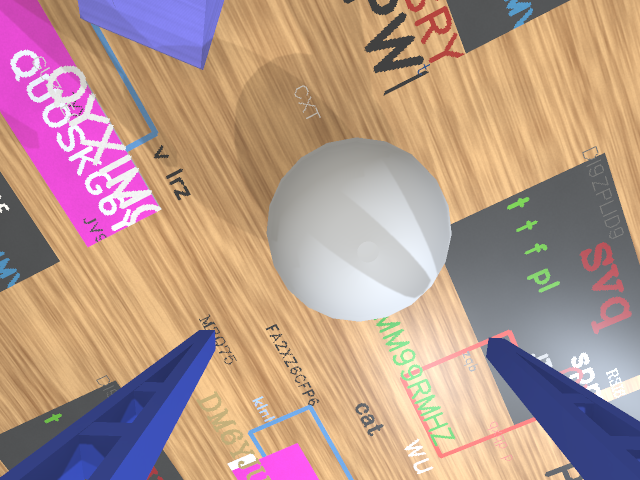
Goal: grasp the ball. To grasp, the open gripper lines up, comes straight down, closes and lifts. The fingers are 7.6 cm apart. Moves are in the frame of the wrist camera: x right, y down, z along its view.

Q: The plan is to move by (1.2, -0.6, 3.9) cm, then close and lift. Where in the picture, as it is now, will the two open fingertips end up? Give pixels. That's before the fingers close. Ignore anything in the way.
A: (277, 295) and (471, 301)

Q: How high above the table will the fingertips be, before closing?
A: 2.6 cm

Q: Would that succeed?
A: No.
